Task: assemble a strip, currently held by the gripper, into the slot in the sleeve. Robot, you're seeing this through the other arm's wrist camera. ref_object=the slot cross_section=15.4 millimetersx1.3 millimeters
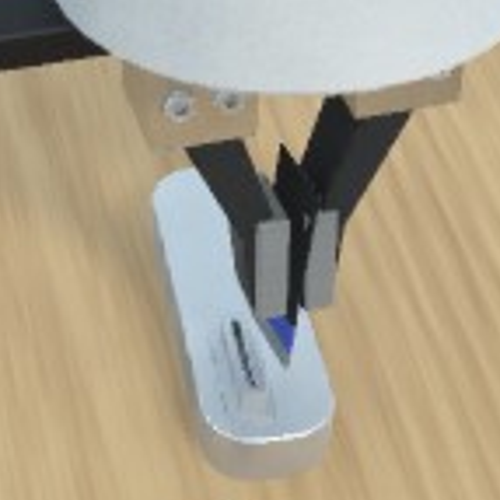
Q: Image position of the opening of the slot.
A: (242, 351)
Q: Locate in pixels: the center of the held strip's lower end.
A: (269, 341)
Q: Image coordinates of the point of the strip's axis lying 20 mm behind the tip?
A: (284, 256)
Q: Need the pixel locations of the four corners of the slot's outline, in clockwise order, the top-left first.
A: (230, 319), (237, 318), (255, 384), (248, 385)
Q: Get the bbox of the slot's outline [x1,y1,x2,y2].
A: [230, 318, 255, 385]
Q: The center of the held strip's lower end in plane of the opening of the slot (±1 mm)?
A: yes
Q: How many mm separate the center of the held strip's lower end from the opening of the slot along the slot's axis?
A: 0.7 mm
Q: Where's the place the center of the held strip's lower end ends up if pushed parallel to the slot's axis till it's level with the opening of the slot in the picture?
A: (269, 343)
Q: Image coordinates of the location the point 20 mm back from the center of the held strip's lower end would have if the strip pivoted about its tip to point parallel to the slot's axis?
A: (274, 265)
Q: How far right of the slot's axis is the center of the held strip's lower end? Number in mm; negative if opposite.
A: 4.6
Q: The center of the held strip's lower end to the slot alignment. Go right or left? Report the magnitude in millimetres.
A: 4.6 mm left
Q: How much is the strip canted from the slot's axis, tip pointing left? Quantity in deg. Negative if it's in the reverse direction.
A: 4
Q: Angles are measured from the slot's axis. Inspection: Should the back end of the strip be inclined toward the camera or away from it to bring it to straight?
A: The back end should be inclined 7° toward the camera.
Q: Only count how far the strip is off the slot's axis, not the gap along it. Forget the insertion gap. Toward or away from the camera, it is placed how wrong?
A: Too far away from the camera
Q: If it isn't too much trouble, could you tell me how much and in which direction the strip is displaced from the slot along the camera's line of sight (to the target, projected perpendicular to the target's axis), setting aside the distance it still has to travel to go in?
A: 2.2 mm away from the camera
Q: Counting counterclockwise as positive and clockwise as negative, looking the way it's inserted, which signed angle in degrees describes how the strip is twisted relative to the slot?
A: 11°
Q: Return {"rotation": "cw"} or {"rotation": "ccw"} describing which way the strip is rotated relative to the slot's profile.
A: {"rotation": "ccw"}
